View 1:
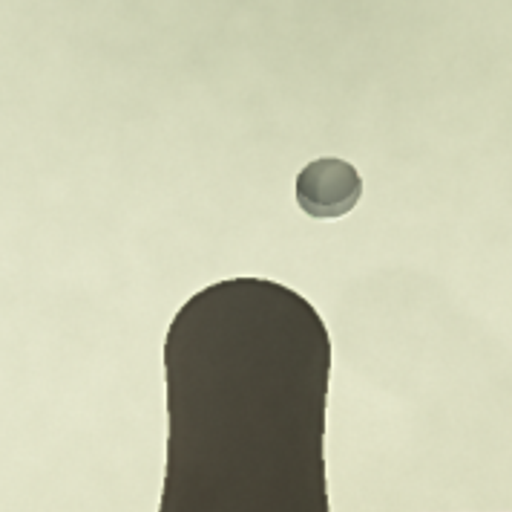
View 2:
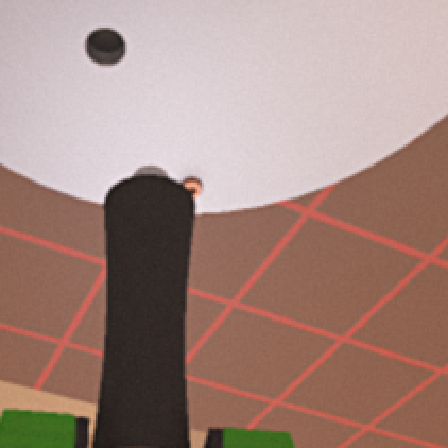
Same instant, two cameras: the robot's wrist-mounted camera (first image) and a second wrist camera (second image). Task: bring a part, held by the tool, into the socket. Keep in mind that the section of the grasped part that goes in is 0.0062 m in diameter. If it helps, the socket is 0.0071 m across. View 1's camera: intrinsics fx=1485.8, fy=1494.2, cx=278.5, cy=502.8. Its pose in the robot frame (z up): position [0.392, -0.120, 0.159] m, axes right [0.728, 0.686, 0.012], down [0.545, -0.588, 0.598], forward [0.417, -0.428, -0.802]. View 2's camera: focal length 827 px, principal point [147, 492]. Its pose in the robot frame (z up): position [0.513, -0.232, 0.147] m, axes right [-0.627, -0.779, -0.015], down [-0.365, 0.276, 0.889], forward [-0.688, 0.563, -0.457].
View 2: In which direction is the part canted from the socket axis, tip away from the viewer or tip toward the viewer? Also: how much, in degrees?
7° toward

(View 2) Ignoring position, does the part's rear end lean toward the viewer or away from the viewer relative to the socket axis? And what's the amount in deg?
7° away

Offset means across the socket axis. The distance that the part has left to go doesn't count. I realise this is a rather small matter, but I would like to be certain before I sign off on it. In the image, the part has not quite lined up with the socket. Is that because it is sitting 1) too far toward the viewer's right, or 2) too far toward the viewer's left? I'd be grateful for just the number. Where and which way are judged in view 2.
1

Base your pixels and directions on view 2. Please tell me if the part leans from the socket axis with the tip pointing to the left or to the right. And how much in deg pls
0°

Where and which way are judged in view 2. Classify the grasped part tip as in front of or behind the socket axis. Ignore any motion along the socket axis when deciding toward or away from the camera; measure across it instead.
Behind

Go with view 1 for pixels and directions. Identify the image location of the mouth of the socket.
[328, 189]

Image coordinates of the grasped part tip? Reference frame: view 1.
[248, 331]

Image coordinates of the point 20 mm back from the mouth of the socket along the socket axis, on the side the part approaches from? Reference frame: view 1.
[336, 278]

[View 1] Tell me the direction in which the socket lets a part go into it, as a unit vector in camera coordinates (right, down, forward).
[-0.01, -0.60, 0.80]

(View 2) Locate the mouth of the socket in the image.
[105, 47]

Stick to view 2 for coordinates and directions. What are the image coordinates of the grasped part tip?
[150, 178]

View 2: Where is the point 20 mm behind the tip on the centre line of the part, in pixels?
[147, 282]

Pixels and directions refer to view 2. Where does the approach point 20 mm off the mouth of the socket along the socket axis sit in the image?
[100, 125]

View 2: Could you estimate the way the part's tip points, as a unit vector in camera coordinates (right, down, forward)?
[0.03, -0.94, 0.35]

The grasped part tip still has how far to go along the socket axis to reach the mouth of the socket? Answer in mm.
30.6 mm

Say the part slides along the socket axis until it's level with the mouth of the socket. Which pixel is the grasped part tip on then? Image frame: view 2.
[153, 55]

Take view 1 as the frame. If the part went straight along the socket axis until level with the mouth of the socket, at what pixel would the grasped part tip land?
[249, 187]
